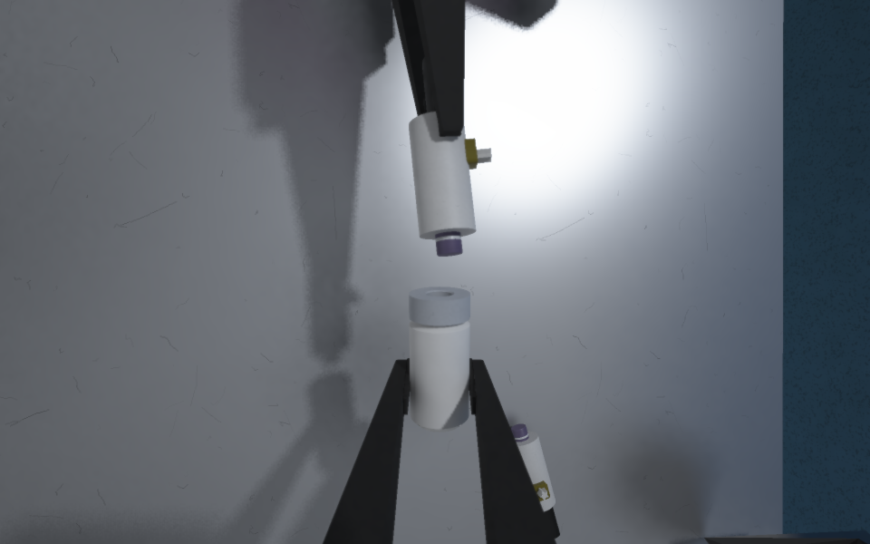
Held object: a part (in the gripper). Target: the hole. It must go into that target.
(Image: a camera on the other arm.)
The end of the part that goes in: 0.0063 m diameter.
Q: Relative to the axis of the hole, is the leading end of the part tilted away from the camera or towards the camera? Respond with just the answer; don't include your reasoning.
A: towards

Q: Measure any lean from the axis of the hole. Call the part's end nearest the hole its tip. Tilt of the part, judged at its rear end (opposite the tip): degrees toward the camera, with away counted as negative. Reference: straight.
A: -16°

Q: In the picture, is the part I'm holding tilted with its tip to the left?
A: No

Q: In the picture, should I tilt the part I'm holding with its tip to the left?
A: Yes

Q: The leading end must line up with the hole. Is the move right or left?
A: left

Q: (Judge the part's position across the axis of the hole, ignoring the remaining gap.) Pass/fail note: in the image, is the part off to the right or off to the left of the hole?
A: Off to the right
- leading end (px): (449, 254)
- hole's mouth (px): (439, 293)
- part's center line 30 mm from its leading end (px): (437, 134)
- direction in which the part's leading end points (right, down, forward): [0.10, 0.99, -0.09]
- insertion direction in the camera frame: [0.00, 0.98, 0.19]
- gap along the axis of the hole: 10 mm
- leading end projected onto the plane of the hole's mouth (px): (449, 293)
